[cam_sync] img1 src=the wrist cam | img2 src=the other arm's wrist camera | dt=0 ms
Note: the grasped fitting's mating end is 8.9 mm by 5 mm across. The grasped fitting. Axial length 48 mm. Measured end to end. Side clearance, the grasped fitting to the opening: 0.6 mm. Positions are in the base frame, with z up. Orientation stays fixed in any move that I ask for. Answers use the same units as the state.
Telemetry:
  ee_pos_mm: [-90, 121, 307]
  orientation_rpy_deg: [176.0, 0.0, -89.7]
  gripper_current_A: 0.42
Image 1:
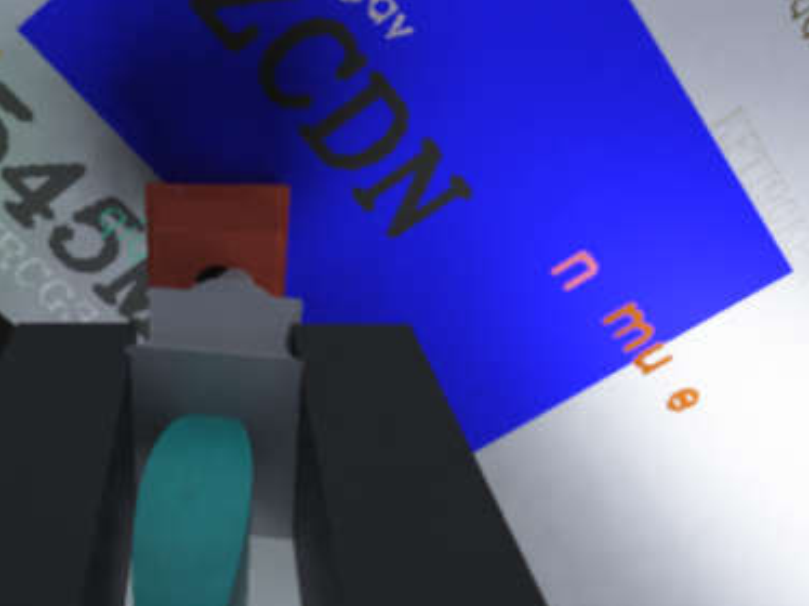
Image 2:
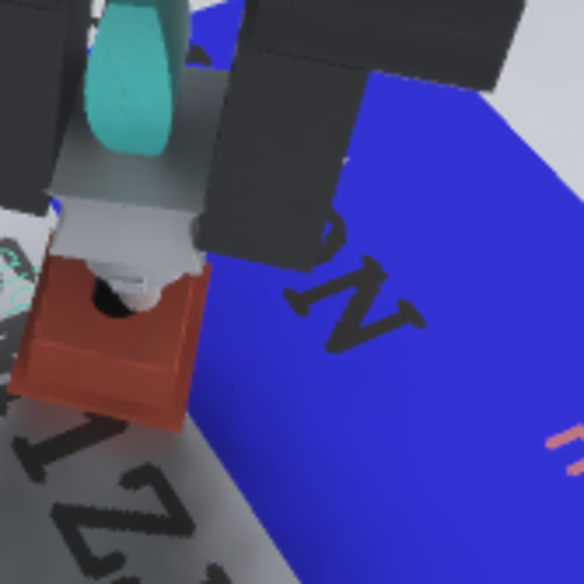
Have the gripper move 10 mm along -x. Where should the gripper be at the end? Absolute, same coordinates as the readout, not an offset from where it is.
[-100, 121, 307]
